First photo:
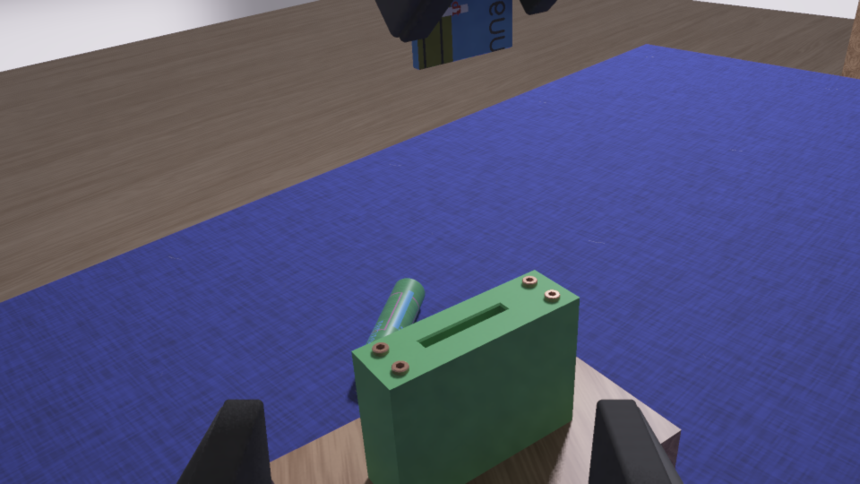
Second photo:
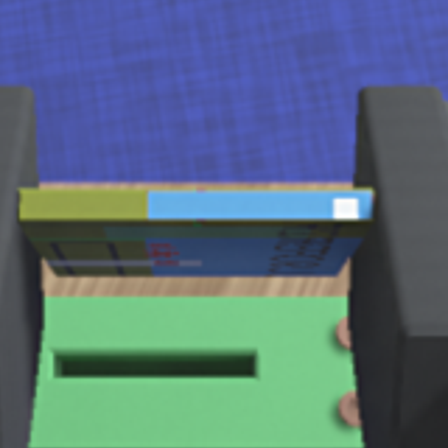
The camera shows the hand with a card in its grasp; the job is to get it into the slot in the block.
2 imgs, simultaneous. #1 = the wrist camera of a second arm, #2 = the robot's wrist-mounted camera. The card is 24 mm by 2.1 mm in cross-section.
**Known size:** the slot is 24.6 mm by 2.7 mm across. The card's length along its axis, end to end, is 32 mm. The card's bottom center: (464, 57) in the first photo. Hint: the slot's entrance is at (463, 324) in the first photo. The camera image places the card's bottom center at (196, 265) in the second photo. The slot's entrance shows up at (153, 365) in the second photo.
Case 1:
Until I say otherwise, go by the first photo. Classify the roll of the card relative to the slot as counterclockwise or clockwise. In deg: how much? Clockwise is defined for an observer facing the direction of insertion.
0 degrees
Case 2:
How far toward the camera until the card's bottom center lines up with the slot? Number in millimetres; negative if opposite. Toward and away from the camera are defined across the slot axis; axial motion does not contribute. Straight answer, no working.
6.4
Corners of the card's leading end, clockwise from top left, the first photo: (413, 68), (505, 45), (512, 47), (419, 70)
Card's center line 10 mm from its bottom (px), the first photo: (462, 7)
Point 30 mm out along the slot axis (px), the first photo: (460, 214)
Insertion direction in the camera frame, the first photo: [0.05, 0.87, 0.49]
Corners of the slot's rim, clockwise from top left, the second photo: (53, 353), (254, 353), (254, 377), (52, 377)
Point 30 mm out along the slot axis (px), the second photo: (145, 345)
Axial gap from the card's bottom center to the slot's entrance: 63.3 mm
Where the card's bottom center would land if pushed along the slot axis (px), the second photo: (197, 330)
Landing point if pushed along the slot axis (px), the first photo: (471, 309)
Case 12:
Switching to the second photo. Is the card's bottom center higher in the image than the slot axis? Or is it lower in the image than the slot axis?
Higher
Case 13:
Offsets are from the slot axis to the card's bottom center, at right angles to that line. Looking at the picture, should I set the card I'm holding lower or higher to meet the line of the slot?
lower
